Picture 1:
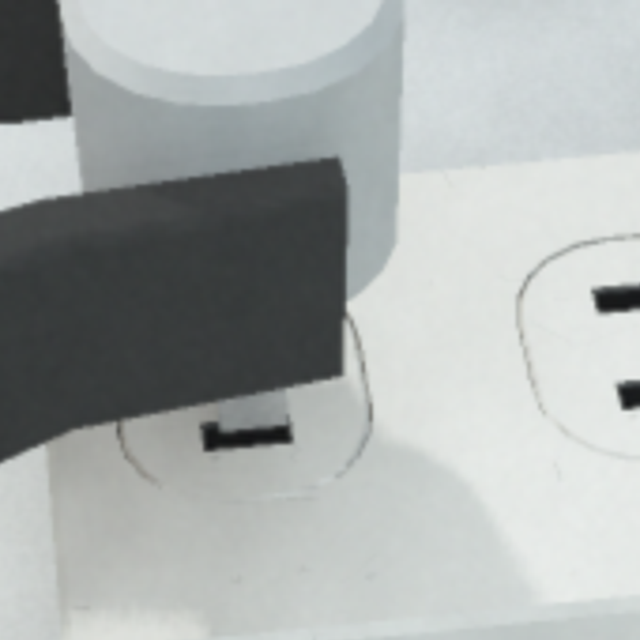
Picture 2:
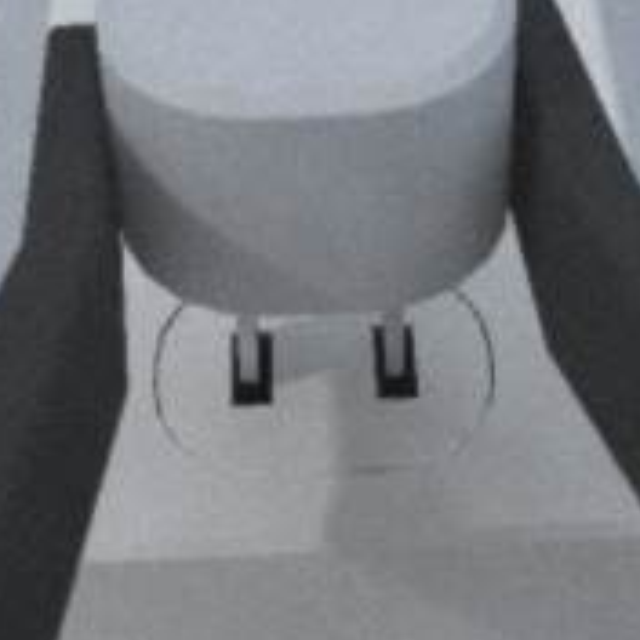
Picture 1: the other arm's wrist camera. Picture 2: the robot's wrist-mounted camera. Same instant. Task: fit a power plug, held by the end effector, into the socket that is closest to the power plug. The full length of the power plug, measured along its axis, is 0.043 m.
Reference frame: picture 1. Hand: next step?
Shift the power plug 0.6 mm to the left. Then push it straight in.

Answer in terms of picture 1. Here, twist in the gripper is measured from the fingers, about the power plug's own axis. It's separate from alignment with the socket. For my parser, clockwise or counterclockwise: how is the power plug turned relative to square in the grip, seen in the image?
clockwise
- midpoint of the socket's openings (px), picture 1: (239, 384)
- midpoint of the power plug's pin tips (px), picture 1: (246, 376)
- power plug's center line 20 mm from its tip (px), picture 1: (238, 197)
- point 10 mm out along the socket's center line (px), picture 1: (235, 299)
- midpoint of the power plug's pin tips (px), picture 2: (321, 353)
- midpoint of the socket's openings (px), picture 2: (323, 364)
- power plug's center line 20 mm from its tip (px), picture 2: (314, 193)
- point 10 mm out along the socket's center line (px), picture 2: (320, 287)
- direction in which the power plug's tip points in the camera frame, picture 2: [0.03, 0.79, 0.61]
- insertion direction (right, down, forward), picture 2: [0.03, 0.79, 0.61]
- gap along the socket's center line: 0.7 mm
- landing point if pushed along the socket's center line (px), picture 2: (321, 359)
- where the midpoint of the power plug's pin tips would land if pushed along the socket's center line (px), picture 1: (246, 382)

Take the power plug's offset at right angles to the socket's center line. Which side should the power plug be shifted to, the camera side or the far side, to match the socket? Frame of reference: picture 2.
The camera side, 0.7 mm.

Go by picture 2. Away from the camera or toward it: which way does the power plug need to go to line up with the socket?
toward
